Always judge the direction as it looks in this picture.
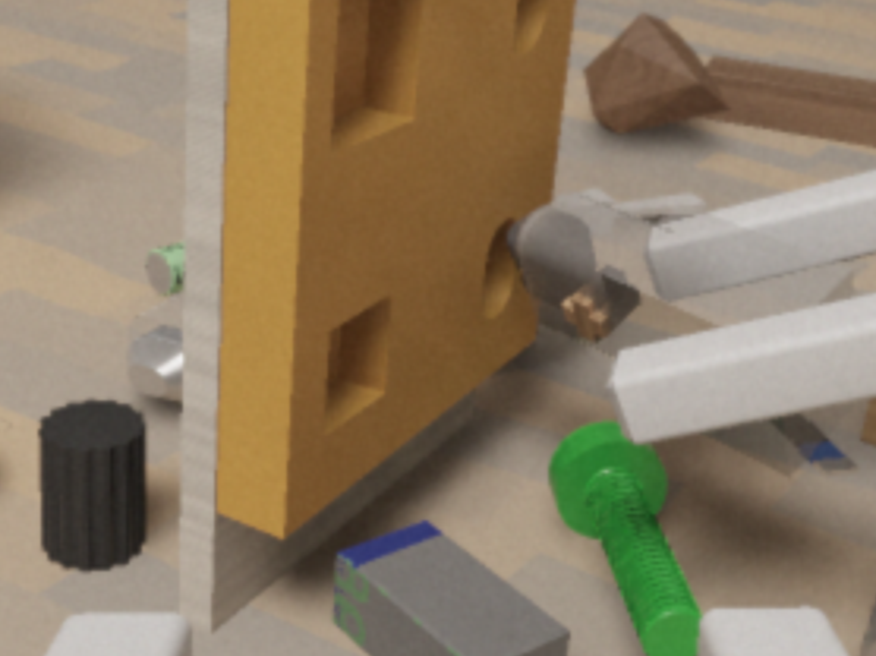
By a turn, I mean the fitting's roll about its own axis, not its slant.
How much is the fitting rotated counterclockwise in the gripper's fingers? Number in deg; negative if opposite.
+22
